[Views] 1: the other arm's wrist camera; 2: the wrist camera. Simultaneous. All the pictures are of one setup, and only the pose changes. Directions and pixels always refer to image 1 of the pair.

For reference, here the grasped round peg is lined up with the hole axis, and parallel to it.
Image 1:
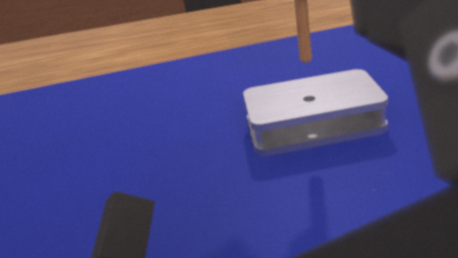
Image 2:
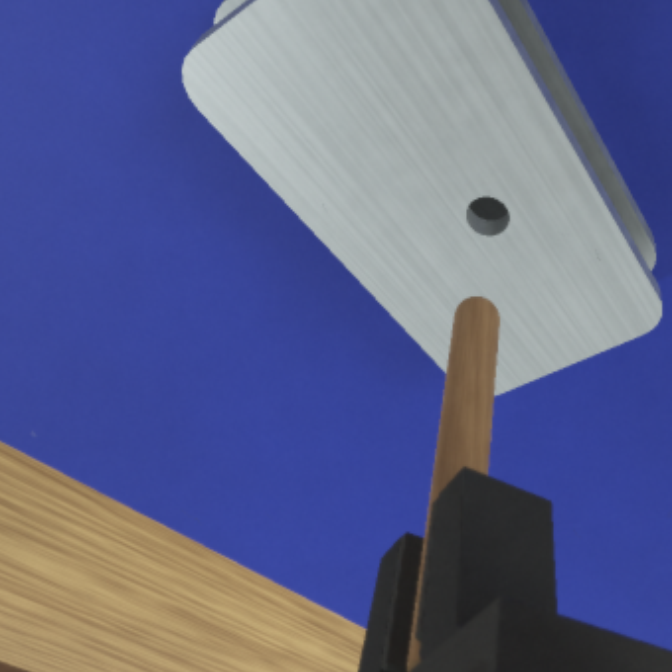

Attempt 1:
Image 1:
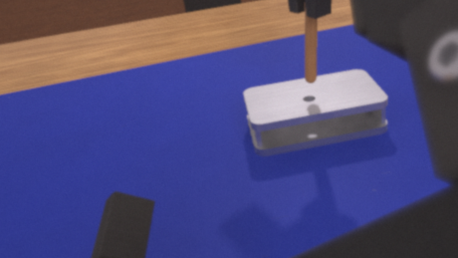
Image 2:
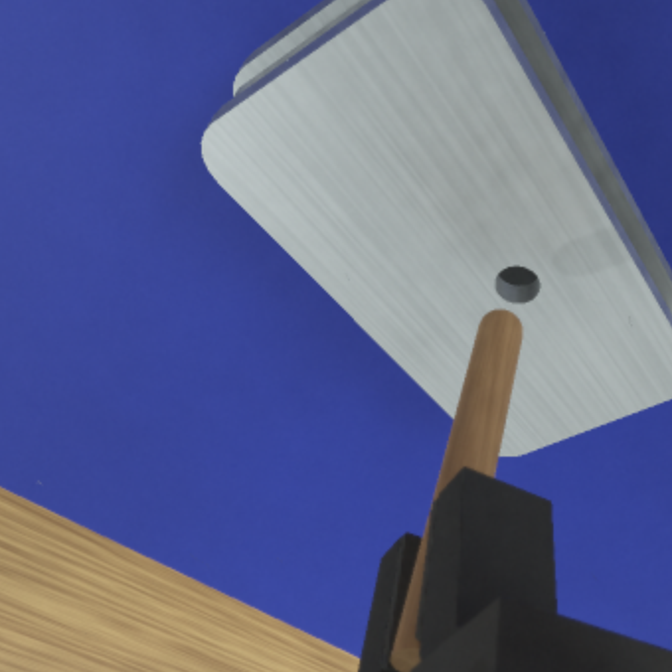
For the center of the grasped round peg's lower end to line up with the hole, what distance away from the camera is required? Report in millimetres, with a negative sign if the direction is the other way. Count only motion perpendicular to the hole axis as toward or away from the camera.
-1.4

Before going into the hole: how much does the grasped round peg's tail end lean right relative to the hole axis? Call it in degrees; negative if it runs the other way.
4.8

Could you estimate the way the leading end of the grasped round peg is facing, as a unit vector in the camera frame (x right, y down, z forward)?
[0.02, 0.91, 0.40]

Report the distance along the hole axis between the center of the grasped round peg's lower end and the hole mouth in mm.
10.8 mm

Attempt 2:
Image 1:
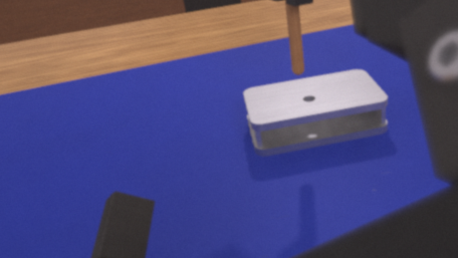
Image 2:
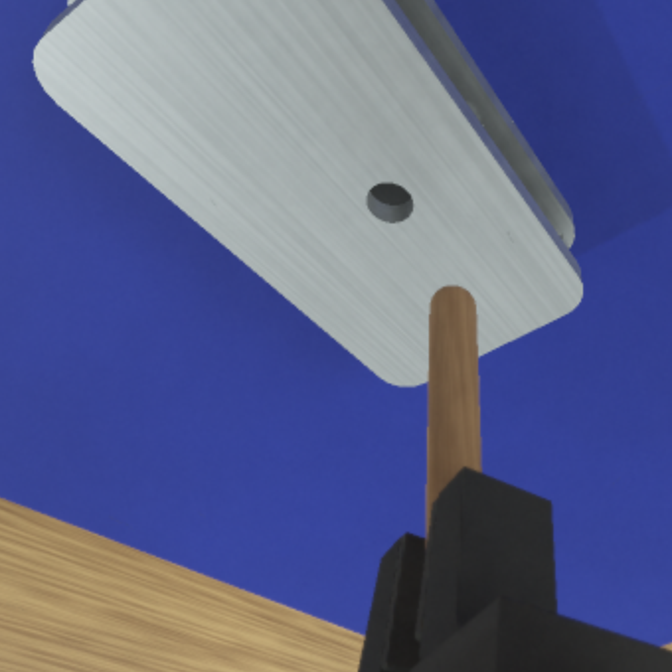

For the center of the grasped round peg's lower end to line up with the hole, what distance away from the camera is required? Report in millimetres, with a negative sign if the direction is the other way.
9.9

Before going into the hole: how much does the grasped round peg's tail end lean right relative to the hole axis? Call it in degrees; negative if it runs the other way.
0.0

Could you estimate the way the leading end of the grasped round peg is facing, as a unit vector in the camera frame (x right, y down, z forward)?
[0.11, 0.88, 0.46]

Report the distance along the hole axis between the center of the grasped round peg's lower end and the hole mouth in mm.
22.9 mm
